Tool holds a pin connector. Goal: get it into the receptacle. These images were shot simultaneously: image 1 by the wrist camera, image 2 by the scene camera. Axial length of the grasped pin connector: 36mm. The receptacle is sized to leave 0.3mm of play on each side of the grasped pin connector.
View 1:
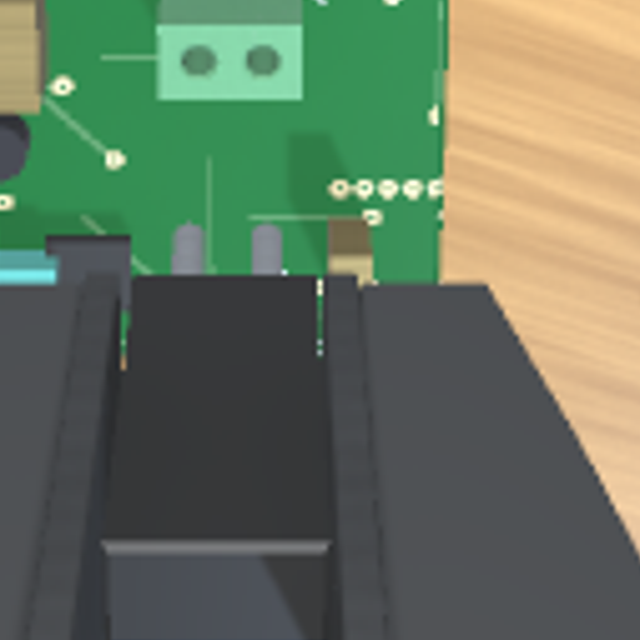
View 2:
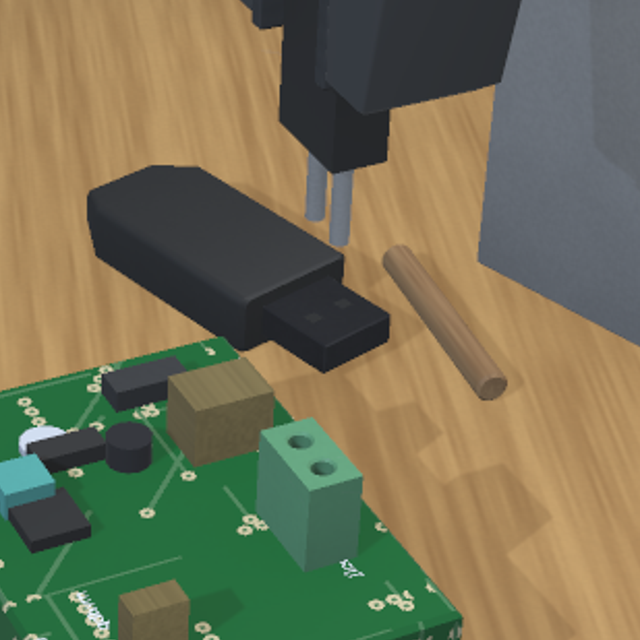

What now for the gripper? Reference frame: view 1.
It's lined up and straight, so guide it straight in.
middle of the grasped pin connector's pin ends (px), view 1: [228, 236]
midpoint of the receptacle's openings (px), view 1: [230, 62]
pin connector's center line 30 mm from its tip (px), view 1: [219, 520]
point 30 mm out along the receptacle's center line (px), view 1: [224, 250]
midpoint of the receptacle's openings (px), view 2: [311, 453]
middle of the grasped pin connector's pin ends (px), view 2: [326, 228]
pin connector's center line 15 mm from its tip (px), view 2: [334, 98]
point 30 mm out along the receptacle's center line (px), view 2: [327, 212]
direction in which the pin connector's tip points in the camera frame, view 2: [-0.05, 0.85, 0.53]
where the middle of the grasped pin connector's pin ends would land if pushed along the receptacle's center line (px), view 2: [311, 454]
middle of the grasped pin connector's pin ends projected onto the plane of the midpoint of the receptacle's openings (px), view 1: [232, 62]
